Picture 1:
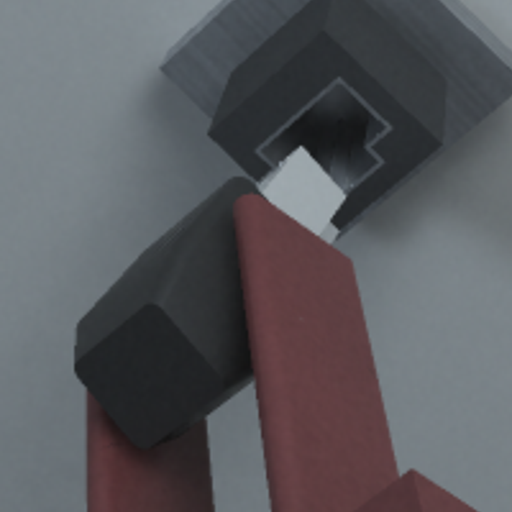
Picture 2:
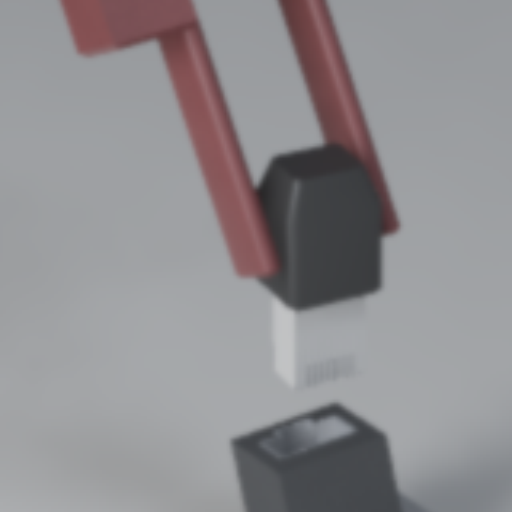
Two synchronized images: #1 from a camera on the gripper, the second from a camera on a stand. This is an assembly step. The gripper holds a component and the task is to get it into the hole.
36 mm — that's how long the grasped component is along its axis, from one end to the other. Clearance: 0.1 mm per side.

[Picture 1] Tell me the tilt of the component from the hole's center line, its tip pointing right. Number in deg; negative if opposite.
+11
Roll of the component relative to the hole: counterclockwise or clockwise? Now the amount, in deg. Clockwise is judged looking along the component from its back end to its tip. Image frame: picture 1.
0°
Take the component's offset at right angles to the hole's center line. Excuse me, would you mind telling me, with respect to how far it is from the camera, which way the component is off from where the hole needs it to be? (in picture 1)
Too far from the camera
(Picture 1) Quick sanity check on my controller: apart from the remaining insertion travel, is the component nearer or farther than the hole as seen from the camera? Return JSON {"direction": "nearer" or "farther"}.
{"direction": "farther"}
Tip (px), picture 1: (285, 201)
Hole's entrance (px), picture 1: (322, 139)
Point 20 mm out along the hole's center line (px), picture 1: (301, 230)
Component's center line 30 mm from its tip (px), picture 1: (173, 343)
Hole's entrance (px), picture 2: (308, 437)
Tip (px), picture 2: (320, 372)
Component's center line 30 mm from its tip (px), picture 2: (318, 196)
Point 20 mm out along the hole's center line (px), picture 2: (283, 317)
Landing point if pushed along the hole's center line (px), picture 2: (332, 428)
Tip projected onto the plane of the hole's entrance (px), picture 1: (295, 160)
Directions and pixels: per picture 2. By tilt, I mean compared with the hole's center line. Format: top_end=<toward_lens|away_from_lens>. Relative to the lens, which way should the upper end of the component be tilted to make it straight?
top_end=away_from_lens
